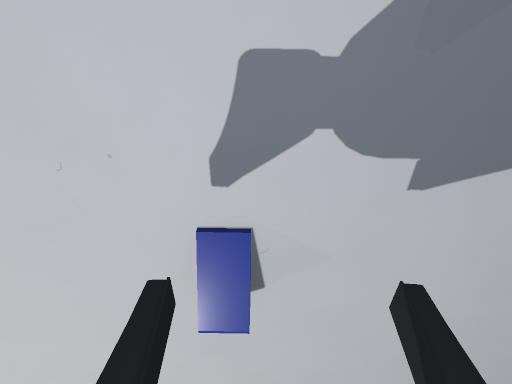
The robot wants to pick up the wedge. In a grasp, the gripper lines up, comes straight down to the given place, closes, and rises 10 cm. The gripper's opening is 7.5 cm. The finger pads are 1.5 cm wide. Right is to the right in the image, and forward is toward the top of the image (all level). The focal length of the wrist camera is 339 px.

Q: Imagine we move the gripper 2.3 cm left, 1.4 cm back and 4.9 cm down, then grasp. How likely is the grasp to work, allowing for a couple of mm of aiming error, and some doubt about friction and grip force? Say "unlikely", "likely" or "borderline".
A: unlikely
